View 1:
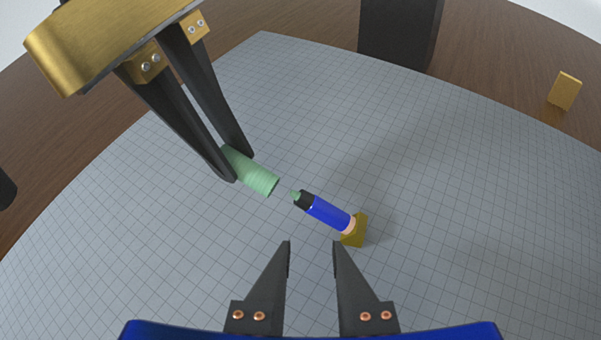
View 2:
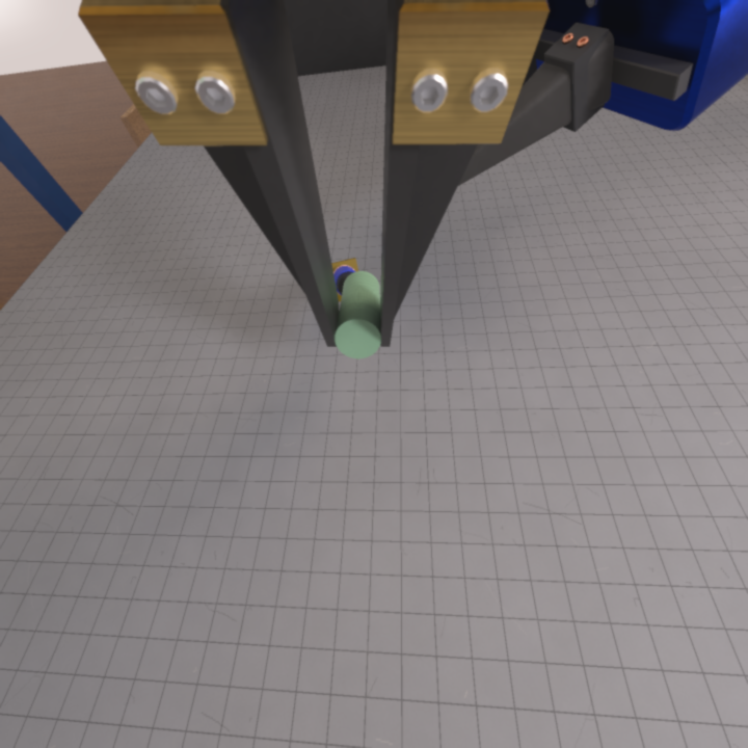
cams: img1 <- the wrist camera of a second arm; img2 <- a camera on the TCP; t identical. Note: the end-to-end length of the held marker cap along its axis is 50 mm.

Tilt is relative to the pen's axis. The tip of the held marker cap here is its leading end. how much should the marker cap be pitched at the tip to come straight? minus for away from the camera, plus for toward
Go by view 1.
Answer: -18°
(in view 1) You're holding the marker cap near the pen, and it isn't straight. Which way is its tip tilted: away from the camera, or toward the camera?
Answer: toward
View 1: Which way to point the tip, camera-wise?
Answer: Away from the camera.
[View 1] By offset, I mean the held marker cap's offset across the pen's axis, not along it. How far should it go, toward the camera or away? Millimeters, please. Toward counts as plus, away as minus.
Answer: -3.1 mm
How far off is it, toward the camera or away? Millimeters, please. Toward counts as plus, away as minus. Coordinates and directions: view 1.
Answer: +3.1 mm
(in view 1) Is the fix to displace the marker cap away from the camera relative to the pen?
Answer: Yes
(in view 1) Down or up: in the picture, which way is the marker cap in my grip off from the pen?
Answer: down
